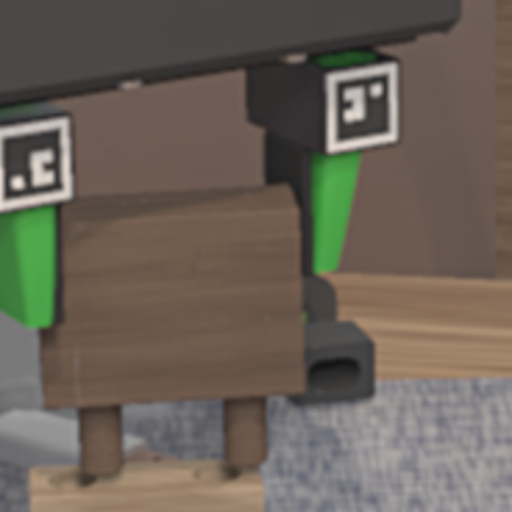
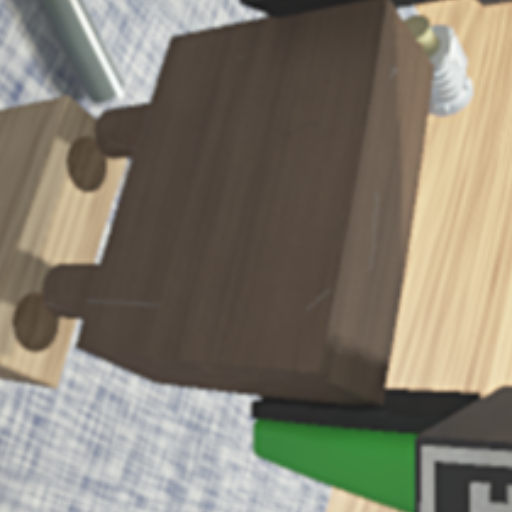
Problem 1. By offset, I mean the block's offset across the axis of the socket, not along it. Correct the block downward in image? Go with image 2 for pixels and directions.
Yes
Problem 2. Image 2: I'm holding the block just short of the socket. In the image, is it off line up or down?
up
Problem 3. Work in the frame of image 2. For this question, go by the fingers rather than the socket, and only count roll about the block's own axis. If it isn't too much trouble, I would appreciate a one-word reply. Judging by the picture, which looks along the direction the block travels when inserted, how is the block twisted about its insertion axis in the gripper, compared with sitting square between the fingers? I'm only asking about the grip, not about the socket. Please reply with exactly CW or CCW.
CW
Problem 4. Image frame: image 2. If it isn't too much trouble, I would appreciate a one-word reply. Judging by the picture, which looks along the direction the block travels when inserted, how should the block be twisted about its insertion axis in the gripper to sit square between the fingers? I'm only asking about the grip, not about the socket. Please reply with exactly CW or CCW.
CCW
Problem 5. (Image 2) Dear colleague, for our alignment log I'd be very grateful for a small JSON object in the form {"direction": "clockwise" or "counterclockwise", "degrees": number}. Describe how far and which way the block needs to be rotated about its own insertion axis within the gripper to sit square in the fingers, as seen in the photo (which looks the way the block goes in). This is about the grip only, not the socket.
{"direction": "counterclockwise", "degrees": 24}
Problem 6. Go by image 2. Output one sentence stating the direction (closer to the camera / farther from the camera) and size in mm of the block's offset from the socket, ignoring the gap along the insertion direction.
The block is 3 mm farther from the camera.
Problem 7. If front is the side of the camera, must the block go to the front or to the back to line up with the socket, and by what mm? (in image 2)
To the front, 3 mm.
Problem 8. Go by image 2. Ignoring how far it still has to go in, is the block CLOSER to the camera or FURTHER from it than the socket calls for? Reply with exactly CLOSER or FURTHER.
FURTHER
